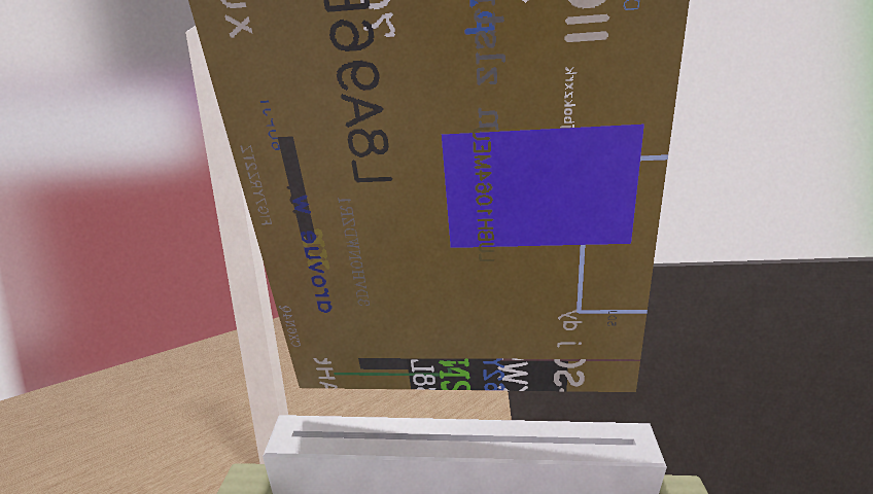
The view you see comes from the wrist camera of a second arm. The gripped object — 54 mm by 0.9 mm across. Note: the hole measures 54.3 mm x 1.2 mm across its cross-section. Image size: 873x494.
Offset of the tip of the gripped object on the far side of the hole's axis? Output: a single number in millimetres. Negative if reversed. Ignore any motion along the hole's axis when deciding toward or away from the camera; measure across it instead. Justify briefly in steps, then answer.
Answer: Tip at [461, 389], hole at [461, 437]
Gap along the axis ≈ 5.7 mm
Pushed straight in, it lands at [460, 414]
Its miss has a component of 23.5 px away from the camera
Scale that way ≈ 4.86 px/mm
Offset = 23.5 / 4.86 = 4.8 mm
Final answer: 4.8
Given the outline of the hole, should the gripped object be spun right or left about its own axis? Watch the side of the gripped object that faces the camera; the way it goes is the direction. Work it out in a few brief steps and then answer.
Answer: Across its tip, its midline runs from [308, 387] to [625, 391]
Matched to the hole, that would run from [306, 393] to [623, 384]
So it's rolled about 3° left
Final answer: right
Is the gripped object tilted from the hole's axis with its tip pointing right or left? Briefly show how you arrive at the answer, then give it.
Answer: Tip at [461, 389]
50 mm back along its center line: [434, 68]
If it were straight, that would be at [463, 67]
The difference has a component of 28.9 px left
At about 8.73 px/mm, that's 28.9 / 8.73 = 3.3 mm
Its back end leans asin(3.3 / 50) = 4° that way, so its tip points right
Final answer: right
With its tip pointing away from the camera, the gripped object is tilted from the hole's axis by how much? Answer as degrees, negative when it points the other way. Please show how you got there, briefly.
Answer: If it were straight, the gripped object would be seen about 45° from end-on
It's seen about 45° from end-on
Its back end leans 45 - 45 = 0°
Final answer: 0
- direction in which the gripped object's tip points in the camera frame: [0.08, 0.87, 0.49]
